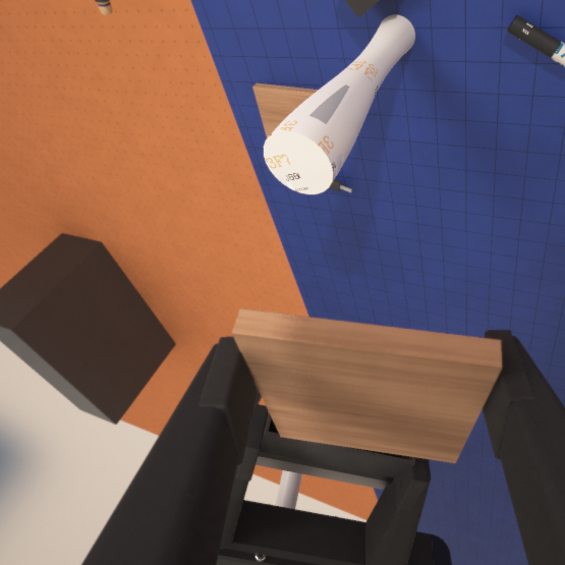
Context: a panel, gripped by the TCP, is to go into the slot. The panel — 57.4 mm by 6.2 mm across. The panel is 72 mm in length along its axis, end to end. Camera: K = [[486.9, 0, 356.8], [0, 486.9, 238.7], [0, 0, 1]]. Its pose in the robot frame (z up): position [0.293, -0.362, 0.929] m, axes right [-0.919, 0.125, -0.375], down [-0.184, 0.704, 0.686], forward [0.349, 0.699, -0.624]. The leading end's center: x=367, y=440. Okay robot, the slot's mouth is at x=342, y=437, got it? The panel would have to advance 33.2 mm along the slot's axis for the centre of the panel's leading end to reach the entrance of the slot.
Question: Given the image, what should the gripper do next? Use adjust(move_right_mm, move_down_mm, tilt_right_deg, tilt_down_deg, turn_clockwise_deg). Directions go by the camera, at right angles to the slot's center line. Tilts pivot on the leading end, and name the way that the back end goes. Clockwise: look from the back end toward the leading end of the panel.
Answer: adjust(-1.2, -8.3, 15, 4, -1)
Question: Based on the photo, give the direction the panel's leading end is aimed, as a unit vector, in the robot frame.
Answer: [0.13, 0.99, -0.06]
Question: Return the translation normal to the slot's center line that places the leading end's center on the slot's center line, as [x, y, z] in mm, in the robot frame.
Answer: [3.9, -1.9, -7.1]
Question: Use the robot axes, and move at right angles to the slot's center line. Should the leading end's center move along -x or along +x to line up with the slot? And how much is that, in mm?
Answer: +x, 3.9 mm
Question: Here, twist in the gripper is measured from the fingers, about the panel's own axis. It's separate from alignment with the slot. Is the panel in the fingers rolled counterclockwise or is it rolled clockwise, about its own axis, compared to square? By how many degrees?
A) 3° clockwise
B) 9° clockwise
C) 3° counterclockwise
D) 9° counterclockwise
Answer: B
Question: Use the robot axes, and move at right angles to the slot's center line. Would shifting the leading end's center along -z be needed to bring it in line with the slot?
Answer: Yes
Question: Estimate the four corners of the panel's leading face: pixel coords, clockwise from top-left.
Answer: x=285, y=418, x=455, y=443, x=455, y=463, x=280, y=437
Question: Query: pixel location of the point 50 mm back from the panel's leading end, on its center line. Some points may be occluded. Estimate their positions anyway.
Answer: x=365, y=378
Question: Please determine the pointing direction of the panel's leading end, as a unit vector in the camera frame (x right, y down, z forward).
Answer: [0.02, 0.63, 0.78]
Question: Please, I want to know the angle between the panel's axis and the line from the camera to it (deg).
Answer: 17°
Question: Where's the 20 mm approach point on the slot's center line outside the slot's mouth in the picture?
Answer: x=354, y=424
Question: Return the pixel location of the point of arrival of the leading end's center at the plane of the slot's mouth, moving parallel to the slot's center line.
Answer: x=345, y=460
